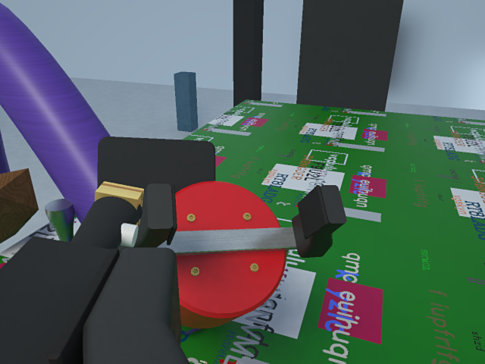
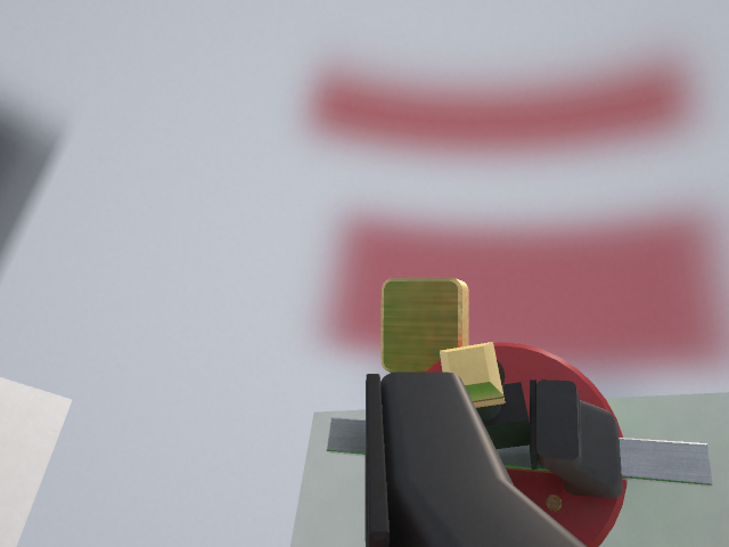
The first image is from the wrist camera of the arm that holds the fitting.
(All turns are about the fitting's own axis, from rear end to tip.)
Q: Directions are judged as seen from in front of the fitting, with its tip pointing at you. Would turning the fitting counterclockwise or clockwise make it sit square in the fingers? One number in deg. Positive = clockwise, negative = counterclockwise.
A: +12
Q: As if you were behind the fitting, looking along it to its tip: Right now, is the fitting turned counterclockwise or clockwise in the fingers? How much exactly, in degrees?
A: 12 degrees clockwise
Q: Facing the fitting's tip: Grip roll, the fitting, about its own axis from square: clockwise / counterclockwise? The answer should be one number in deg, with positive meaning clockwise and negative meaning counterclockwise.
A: -12
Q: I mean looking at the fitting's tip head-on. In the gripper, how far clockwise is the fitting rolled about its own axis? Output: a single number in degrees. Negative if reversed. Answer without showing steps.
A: -12
